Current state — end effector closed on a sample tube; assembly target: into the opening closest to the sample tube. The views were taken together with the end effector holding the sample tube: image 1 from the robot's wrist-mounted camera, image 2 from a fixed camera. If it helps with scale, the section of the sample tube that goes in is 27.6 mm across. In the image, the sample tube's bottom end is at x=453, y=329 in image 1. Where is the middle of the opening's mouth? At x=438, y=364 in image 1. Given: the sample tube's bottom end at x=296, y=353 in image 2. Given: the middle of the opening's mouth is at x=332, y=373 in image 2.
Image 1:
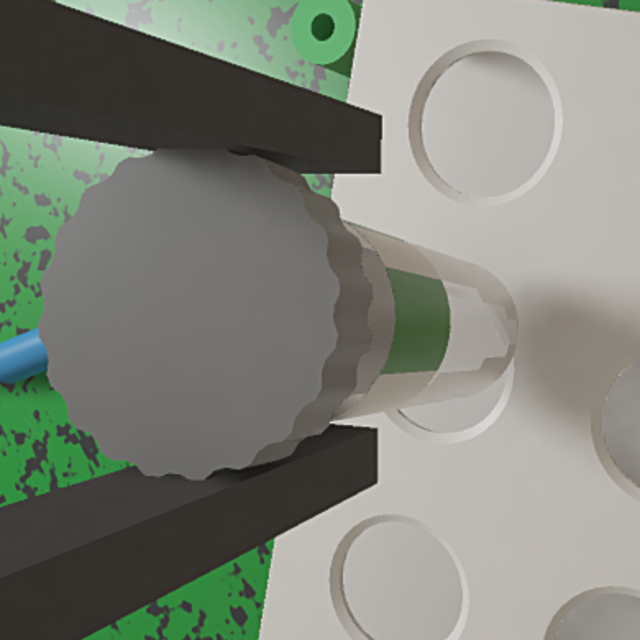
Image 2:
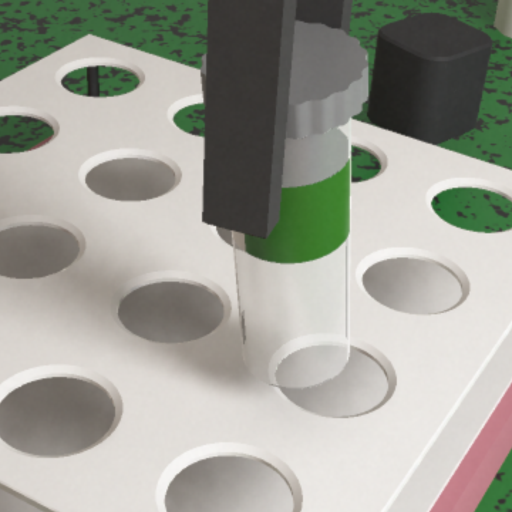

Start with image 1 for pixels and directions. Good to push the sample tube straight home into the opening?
Not yet. Tilt the sample tube's rear end 4.8° down in the image and 5.9° farther from the camera, pivoting on its tip. Move the sample tube 6 mm down in the image and 10 mm farther from the camera. Then slide it straight in.
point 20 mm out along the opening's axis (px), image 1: x=395, y=377
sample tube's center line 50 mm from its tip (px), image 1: x=336, y=320
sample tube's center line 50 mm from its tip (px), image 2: x=289, y=194
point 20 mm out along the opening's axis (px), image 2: x=340, y=315
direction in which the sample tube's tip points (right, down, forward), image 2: [0.05, 0.72, 0.69]
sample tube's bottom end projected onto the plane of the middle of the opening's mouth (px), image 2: x=292, y=386
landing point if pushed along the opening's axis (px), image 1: x=474, y=325
